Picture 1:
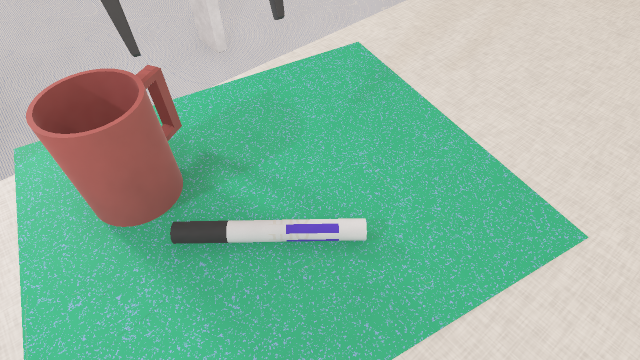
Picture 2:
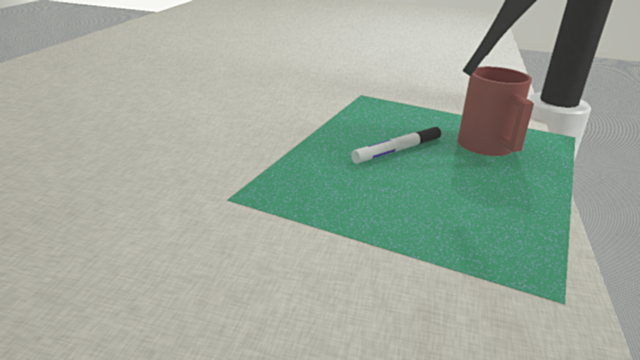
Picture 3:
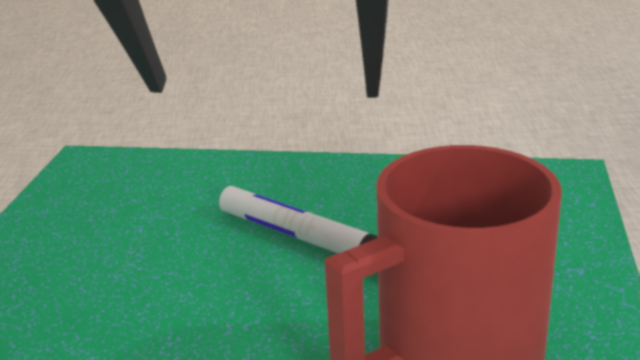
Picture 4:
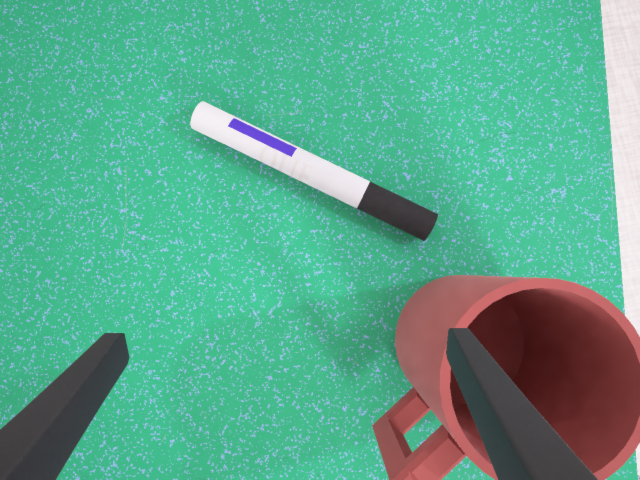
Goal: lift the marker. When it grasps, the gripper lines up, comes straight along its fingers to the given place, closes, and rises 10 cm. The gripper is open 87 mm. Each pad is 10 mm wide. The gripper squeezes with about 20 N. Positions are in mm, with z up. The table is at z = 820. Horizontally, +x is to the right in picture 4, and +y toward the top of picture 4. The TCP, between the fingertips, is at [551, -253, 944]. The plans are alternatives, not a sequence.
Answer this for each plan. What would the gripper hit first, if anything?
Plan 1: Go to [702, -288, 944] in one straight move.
Nothing
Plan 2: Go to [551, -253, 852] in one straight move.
The mug
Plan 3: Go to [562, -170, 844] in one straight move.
Nothing
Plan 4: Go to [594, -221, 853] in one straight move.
The mug
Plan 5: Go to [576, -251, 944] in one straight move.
Nothing
